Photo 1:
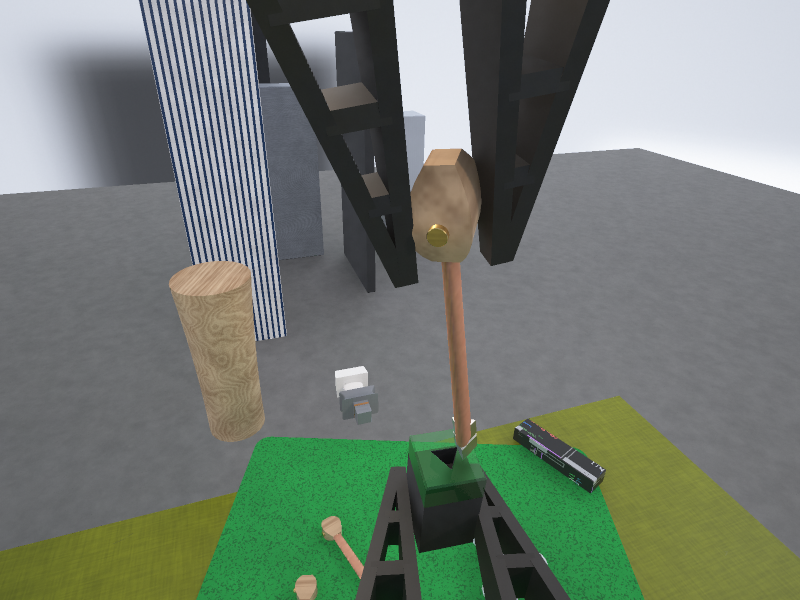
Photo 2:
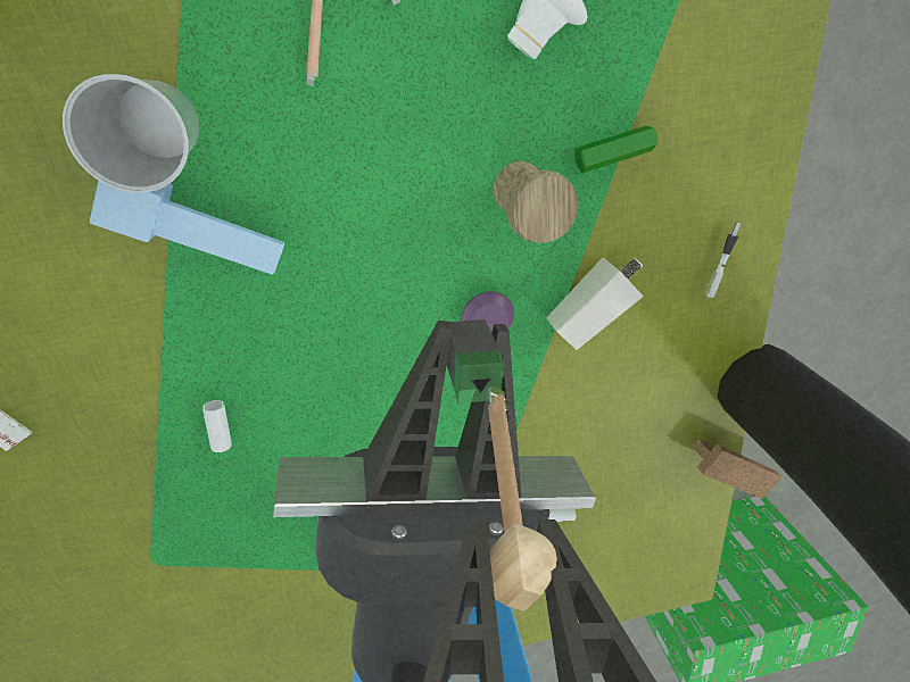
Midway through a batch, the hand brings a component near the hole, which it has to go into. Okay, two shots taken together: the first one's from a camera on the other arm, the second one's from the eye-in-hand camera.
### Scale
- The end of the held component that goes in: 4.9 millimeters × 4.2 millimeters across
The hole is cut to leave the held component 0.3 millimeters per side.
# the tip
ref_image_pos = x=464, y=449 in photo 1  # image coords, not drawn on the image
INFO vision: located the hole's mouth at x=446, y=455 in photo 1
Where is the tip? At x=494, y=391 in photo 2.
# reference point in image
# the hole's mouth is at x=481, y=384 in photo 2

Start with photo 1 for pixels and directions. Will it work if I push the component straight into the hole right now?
No. Swing the component's back end 9° right and 4° farther from the camera, pivoting on its tip. Roll it 27° counterclockwise, as seen from its back end. Shift the component 4 mm left. Then slide it straight in.
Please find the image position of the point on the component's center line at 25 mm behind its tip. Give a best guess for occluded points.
x=458, y=364
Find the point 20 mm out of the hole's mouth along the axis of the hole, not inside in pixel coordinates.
x=456, y=388
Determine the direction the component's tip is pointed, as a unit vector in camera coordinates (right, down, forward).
[0.13, 0.81, 0.57]
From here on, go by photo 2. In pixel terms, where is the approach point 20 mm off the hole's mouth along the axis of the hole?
x=498, y=431
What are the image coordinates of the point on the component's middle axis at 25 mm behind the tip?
x=503, y=453
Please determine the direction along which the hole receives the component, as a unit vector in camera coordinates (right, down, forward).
[-0.18, -0.54, 0.82]
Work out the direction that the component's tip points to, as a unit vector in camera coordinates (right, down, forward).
[-0.02, -0.53, 0.85]
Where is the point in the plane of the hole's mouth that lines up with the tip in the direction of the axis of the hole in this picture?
x=492, y=385
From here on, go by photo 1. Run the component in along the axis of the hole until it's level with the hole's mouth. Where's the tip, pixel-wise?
x=463, y=457
